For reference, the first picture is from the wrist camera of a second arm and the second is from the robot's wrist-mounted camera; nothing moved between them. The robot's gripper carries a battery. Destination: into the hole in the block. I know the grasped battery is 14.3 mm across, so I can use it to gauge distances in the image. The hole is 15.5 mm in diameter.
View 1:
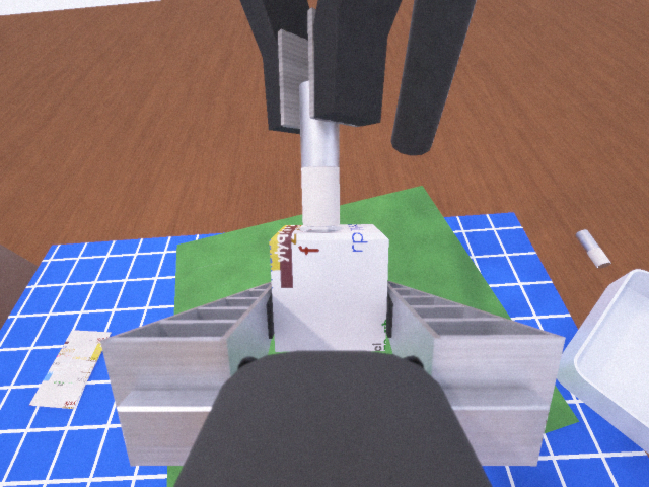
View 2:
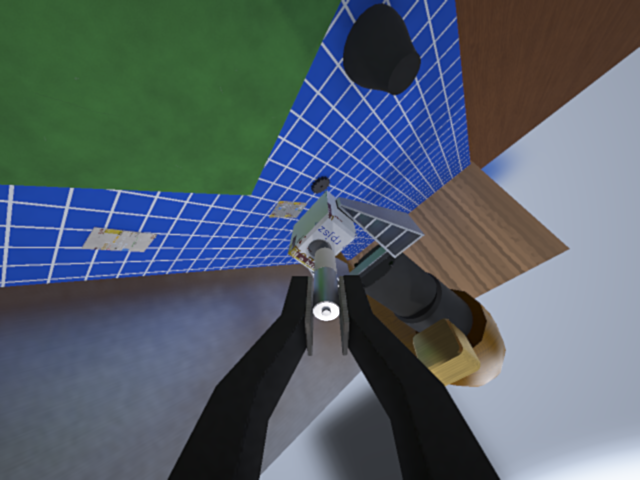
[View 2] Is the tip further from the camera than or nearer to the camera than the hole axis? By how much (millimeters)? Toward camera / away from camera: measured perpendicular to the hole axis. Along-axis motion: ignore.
Further, 3.4 mm
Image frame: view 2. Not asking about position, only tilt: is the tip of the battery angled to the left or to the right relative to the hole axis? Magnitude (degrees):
0°
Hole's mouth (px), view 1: (320, 228)
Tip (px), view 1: (321, 225)
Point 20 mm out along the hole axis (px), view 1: (319, 178)
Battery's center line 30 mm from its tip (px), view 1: (320, 144)
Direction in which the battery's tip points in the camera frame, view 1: [0.01, 0.98, 0.20]
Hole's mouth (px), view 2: (318, 250)
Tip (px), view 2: (324, 255)
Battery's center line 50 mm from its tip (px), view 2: (326, 311)
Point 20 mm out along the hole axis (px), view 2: (318, 267)
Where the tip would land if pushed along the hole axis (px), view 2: (324, 253)
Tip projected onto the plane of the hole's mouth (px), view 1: (321, 230)
